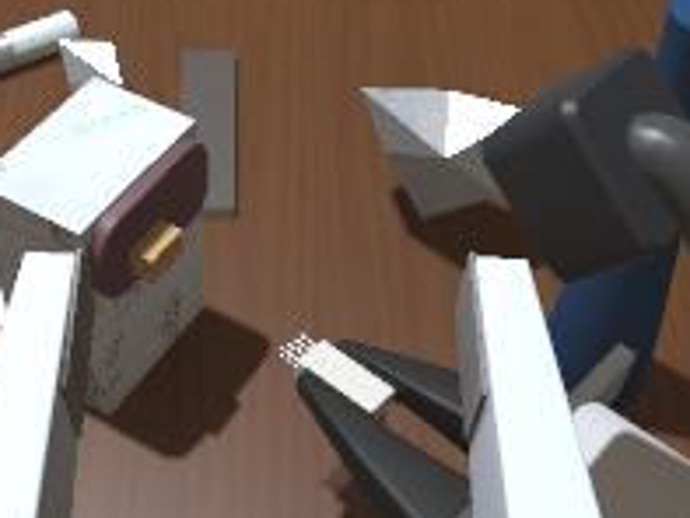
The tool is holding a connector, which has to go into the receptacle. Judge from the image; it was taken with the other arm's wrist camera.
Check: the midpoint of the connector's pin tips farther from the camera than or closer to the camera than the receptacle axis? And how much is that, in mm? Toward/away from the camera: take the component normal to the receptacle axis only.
Unclear from this view: probably between 4.0 mm farther and 14.0 mm farther. A closer look or another angle would help.
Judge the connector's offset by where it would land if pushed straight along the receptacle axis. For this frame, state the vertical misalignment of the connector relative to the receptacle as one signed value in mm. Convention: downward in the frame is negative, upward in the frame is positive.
-6.8 mm
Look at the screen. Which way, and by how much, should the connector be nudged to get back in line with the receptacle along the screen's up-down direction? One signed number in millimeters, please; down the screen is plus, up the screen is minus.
-6.8 mm
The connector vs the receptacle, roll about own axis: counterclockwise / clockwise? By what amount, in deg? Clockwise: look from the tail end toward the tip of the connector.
Hard to tell from this view: somewhere between 45 degrees clockwise and 7 degrees counterclockwise. A closer look or another angle would help.
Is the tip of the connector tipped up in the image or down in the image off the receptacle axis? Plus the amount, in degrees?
up, 8 degrees
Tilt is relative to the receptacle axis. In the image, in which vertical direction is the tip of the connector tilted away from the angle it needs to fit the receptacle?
Up
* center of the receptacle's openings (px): (167, 257)
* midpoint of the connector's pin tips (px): (290, 344)
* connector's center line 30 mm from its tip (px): (376, 406)
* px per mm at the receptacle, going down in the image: 3.6
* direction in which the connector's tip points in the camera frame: [-0.75, -0.51, 0.43]
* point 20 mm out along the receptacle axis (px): (227, 286)
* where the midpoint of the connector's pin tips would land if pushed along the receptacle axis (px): (171, 285)
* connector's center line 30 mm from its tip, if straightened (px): (387, 392)
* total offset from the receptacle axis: 12.7 mm
